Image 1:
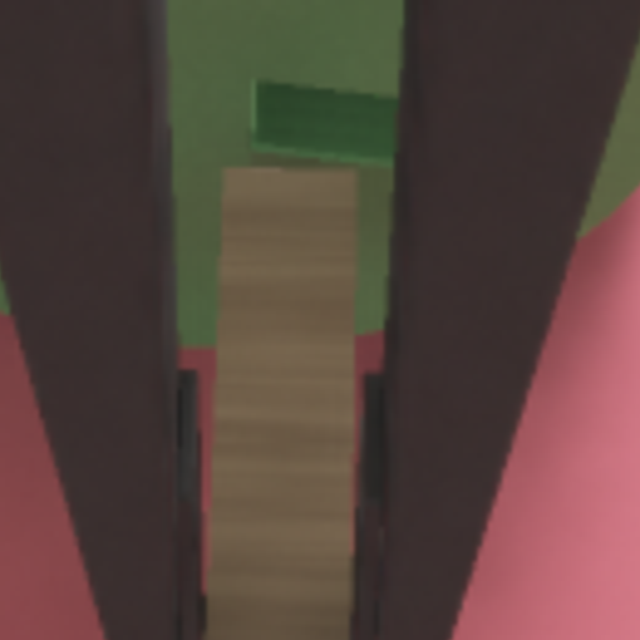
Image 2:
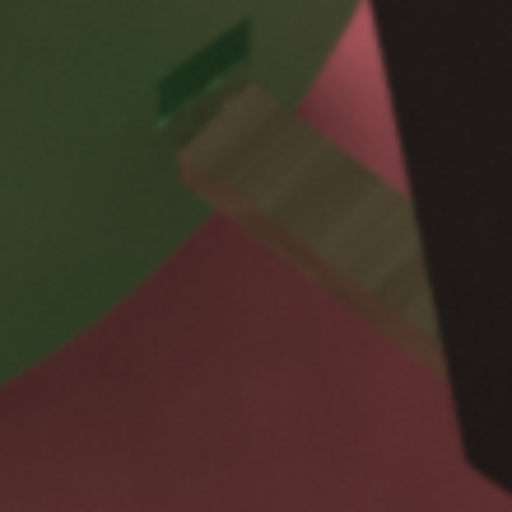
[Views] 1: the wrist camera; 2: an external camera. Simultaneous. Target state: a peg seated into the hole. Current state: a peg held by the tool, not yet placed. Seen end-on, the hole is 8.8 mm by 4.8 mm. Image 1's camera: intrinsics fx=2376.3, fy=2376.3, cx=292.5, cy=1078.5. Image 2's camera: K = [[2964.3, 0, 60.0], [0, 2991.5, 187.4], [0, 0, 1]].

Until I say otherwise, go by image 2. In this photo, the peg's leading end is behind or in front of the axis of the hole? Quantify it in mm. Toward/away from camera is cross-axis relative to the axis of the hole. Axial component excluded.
1 mm behind

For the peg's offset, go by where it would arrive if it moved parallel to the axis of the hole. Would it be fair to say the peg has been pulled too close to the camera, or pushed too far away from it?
pushed

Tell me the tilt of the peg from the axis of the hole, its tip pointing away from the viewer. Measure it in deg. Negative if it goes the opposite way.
-5

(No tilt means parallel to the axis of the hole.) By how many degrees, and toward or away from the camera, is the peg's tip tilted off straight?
5 degrees, toward the camera.

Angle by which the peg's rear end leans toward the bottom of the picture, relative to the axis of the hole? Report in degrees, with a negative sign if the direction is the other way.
-3

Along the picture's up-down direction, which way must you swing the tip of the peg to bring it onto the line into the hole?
Upward

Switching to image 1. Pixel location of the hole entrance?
(330, 125)

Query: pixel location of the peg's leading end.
(290, 185)

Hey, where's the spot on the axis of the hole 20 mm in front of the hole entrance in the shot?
(290, 399)

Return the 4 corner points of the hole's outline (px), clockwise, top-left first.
(255, 83), (409, 102), (401, 165), (253, 147)

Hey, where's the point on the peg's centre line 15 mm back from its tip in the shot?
(284, 400)

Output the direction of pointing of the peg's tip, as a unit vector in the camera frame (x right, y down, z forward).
[0.02, -0.94, 0.35]

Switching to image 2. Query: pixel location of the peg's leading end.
(210, 127)

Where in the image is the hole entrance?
(205, 70)

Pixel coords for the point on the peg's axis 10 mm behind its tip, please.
(318, 208)

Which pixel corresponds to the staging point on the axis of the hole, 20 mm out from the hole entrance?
(409, 240)

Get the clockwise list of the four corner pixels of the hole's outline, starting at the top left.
(160, 82), (251, 15), (249, 58), (160, 125)

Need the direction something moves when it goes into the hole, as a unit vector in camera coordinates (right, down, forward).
[-0.67, -0.59, 0.46]

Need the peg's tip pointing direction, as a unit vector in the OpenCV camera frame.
[-0.74, -0.56, 0.37]

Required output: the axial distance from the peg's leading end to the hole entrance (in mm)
3

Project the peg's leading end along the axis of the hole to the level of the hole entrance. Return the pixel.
(185, 106)

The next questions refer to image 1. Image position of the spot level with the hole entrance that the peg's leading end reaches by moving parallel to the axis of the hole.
(295, 153)

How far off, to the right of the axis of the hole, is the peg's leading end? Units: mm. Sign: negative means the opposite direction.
-2
